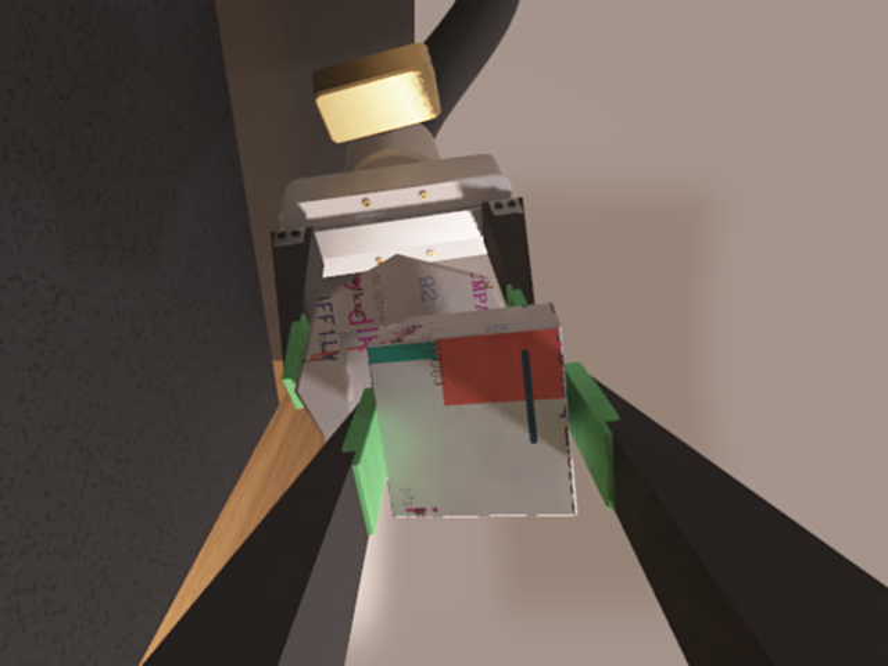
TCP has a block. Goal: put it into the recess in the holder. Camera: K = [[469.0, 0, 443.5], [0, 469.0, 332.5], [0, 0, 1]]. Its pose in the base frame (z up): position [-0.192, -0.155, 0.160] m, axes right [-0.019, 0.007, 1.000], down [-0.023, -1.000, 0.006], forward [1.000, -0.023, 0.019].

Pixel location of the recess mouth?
(414, 389)
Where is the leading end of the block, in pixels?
(487, 378)
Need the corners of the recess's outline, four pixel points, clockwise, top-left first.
(337, 332), (470, 313), (490, 444), (357, 465)
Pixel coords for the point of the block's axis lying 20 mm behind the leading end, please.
(481, 395)
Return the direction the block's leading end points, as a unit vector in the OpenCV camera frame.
[0.18, -0.18, 0.97]
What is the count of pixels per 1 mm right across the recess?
2.4
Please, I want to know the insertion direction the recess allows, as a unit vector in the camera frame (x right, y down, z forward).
[-0.03, -0.02, 1.00]
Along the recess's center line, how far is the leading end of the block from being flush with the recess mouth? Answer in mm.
Can't tell exactly from nearly end-on: roughly 11 to 31 mm. A look from the side would help.
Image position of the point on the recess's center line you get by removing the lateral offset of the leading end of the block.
(413, 395)
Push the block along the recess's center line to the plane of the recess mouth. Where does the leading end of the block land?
(481, 373)
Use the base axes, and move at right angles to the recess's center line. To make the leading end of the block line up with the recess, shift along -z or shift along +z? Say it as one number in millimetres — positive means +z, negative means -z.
-27.7
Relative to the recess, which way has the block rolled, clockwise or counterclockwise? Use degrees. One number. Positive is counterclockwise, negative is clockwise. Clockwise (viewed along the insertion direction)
-2
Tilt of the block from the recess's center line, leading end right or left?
Right
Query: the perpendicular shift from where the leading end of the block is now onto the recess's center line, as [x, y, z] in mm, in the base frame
[-0.4, -6.4, -27.7]
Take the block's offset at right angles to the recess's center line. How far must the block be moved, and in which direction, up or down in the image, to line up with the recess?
6.2 mm down
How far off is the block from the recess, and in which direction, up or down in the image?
6.2 mm up
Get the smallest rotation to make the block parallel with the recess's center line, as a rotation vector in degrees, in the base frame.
[0, 12, -9]
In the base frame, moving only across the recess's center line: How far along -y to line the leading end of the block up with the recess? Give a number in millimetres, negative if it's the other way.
6.4
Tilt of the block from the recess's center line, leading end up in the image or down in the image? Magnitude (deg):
9° up
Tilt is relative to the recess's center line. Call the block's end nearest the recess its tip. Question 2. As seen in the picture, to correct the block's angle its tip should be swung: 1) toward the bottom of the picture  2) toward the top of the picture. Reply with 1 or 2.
1
